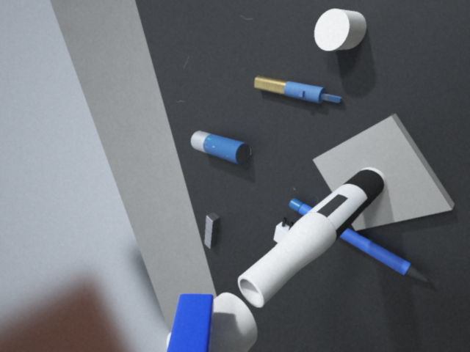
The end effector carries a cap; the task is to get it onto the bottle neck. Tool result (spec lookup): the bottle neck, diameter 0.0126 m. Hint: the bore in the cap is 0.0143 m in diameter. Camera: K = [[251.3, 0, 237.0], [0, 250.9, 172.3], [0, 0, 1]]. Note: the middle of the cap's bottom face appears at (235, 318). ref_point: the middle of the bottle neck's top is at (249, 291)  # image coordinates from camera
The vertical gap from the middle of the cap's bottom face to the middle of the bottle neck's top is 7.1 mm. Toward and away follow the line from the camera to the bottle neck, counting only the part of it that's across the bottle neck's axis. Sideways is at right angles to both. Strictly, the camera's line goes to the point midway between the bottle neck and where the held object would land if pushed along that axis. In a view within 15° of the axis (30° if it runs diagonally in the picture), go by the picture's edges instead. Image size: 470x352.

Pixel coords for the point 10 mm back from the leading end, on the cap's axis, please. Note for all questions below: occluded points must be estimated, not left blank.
(215, 337)
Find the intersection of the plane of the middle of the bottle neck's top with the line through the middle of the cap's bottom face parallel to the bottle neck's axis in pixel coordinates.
(249, 305)
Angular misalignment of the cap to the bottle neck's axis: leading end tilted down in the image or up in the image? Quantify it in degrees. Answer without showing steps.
down, 1°
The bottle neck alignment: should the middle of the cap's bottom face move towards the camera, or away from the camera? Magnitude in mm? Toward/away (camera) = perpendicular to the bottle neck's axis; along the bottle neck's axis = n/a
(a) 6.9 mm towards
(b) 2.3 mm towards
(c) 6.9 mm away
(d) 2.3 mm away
a
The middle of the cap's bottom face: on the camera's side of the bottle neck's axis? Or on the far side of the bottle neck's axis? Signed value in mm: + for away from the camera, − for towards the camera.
6.9
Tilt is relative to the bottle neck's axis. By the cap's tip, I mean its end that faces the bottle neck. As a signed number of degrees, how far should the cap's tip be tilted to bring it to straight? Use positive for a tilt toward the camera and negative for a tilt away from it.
+13°
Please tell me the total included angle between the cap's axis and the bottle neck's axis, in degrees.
13°
